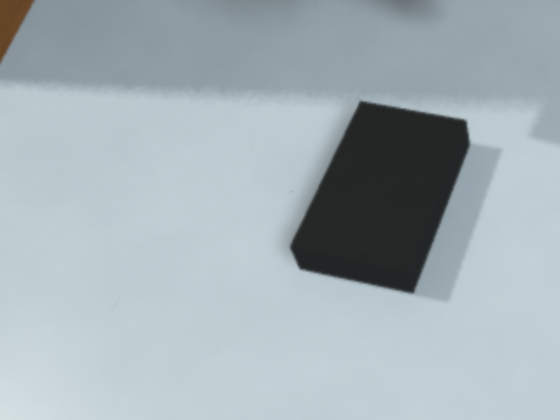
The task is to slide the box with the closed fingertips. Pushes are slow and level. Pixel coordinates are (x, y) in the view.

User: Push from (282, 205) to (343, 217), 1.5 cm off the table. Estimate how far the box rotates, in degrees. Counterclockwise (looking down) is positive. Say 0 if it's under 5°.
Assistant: 16
